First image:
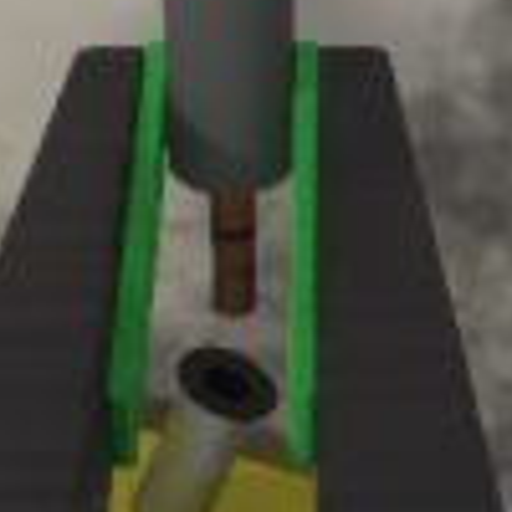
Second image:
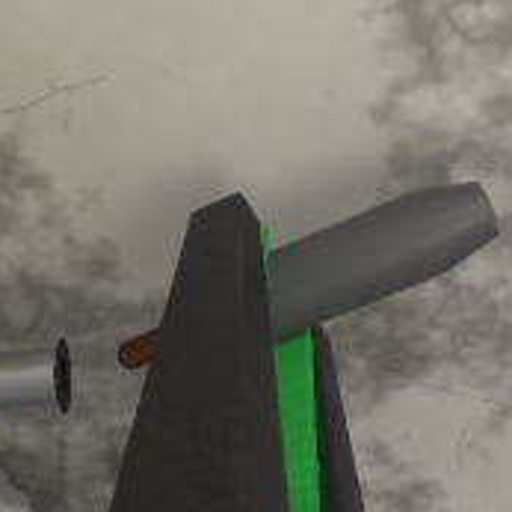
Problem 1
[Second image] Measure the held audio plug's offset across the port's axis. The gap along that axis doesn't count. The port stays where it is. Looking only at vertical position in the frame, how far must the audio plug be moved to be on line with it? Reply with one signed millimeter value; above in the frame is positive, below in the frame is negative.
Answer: -1.5 mm
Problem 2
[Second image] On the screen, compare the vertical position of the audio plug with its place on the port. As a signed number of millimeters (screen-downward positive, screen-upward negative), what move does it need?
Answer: +1.5 mm
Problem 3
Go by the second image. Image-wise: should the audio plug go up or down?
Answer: Down
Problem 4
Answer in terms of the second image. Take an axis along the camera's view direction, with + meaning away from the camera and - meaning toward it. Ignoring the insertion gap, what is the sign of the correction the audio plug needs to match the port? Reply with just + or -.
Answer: +
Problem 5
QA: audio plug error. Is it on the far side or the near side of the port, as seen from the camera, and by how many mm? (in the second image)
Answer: Near side, 1.3 mm
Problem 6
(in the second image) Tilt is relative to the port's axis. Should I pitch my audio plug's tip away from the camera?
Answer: No.
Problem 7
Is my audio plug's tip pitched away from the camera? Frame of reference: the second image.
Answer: Yes.
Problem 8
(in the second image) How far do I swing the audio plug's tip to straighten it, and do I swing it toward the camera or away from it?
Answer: 12°, toward the camera
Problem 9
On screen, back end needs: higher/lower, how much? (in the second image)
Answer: Lower, 17°
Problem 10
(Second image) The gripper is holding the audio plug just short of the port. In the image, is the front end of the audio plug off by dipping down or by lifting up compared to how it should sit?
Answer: down
